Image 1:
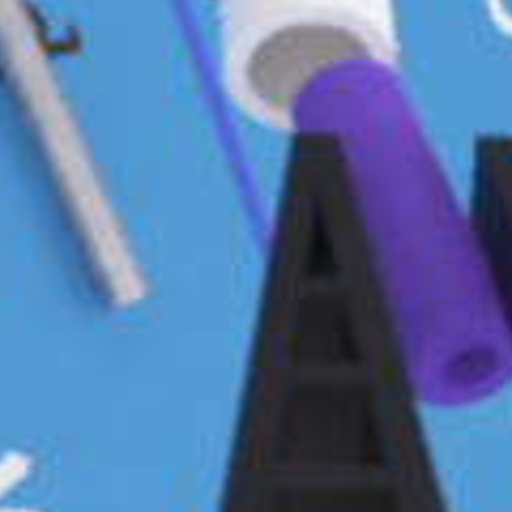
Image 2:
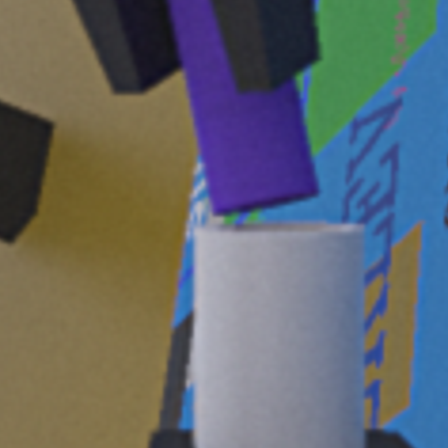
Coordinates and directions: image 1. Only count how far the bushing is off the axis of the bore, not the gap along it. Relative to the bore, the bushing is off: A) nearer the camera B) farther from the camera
B
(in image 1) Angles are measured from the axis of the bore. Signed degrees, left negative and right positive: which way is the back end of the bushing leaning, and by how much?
+14°
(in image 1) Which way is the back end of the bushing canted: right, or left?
It's canted right.
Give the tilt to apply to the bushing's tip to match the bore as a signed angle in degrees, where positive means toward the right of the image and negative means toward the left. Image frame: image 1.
+14°
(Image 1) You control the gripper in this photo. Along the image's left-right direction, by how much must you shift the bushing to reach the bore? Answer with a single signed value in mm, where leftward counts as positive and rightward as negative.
+2.7 mm
